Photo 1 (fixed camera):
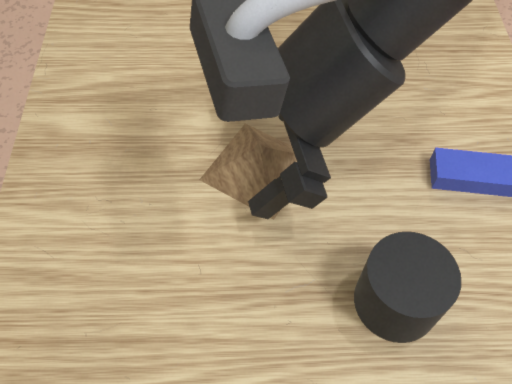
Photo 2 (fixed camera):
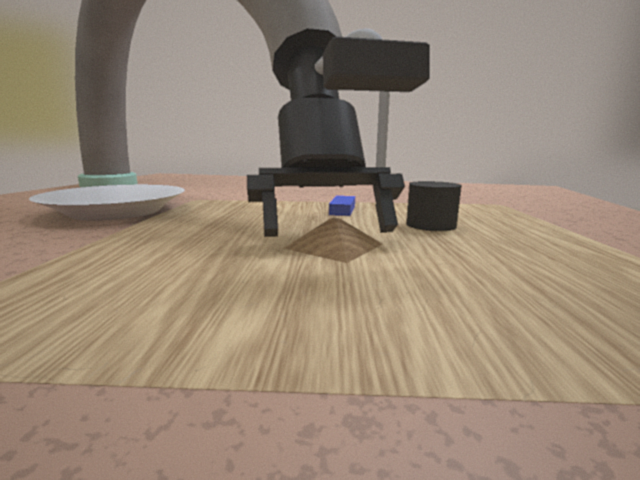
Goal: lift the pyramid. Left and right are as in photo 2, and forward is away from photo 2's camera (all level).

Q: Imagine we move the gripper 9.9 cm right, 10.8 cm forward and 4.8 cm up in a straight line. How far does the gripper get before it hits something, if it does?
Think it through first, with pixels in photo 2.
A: Path of the gripper's tip: (331, 231) to (428, 159)
Height above the table: 1.5 cm to 6.3 cm
After 6.1 cm, a finger hits the cylinder at (425, 186).
Answer: About 6.1 cm
